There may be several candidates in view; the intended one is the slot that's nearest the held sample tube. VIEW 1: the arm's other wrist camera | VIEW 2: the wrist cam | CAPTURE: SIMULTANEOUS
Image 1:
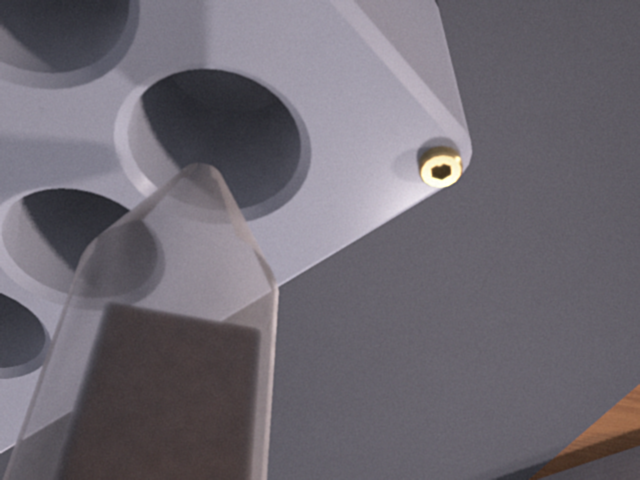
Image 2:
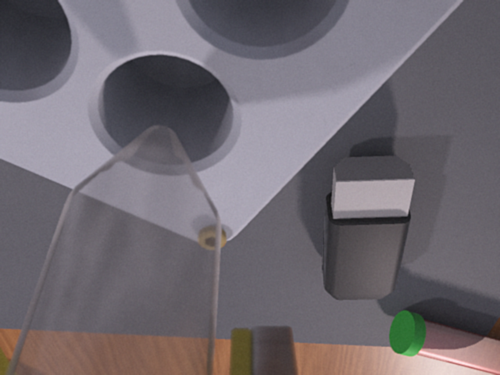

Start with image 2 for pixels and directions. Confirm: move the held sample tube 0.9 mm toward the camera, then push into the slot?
Not yet. That move goes the wrong way. Move the held sample tube 0.9 mm away from the camera. Then push it straight in.

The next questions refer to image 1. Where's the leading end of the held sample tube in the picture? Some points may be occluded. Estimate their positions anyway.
[201, 179]

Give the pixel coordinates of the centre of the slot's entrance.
[213, 151]

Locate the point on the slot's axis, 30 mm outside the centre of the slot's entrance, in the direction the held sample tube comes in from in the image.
[184, 308]

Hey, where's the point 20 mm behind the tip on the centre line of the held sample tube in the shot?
[180, 286]

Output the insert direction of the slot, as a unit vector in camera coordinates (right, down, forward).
[0.00, -0.69, 0.72]

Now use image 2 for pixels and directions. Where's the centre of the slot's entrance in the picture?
[165, 119]

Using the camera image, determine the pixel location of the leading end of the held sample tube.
[160, 138]

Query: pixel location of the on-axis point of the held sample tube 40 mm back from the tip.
[121, 340]

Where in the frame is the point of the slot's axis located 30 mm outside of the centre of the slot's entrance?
[141, 241]

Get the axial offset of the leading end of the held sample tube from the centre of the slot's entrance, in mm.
6.9 mm

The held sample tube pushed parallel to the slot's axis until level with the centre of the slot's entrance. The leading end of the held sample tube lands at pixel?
[165, 115]

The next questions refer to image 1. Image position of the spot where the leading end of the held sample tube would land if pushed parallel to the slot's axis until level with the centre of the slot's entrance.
[207, 149]
